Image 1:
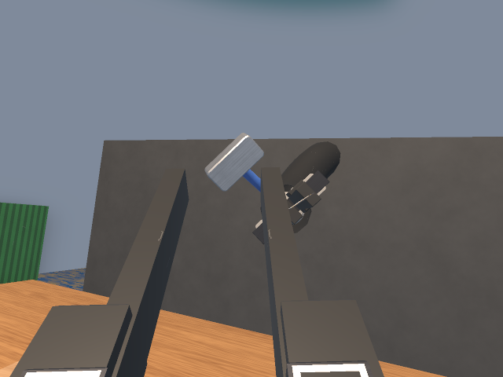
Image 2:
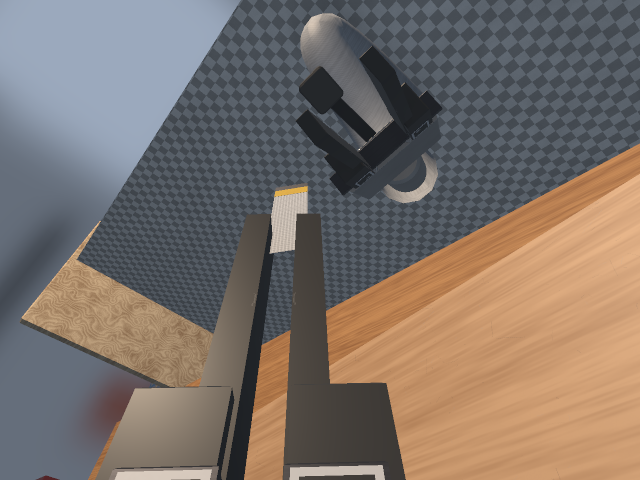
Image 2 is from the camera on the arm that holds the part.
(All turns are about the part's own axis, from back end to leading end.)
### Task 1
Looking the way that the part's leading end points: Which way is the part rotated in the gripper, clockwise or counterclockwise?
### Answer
counterclockwise
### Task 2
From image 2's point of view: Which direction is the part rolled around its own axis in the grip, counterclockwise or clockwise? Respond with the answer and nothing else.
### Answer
counterclockwise
